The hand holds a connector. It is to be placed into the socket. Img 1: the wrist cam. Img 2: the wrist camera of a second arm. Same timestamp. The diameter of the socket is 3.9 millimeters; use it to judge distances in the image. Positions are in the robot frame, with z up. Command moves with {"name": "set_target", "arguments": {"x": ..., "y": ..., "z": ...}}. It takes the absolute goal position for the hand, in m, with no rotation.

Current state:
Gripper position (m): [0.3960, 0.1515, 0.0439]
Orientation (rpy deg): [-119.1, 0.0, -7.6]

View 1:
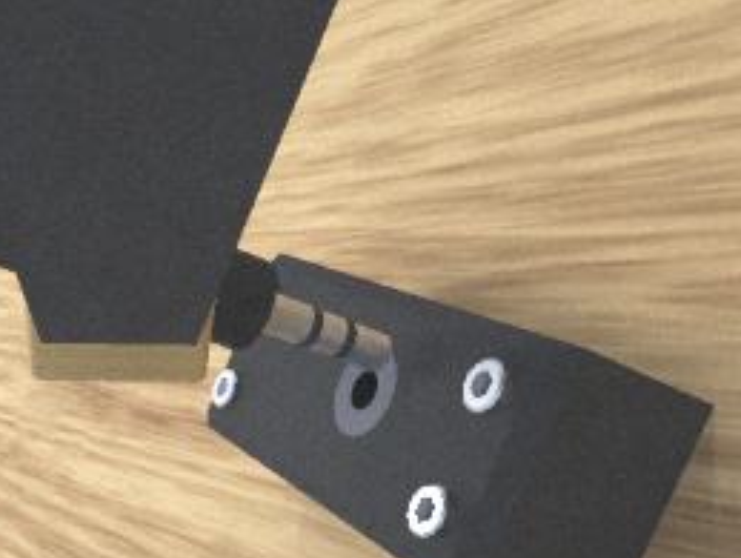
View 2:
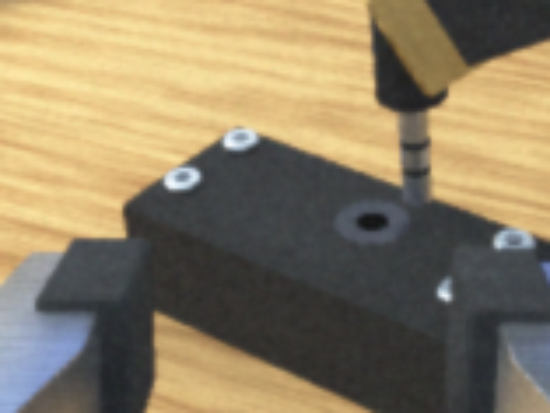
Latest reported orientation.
[-119.1, 0.0, -7.6]

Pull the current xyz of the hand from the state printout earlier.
[0.3960, 0.1515, 0.0439]

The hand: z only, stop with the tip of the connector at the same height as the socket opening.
{"name": "set_target", "arguments": {"x": 0.3960, "y": 0.1515, "z": 0.0415}}
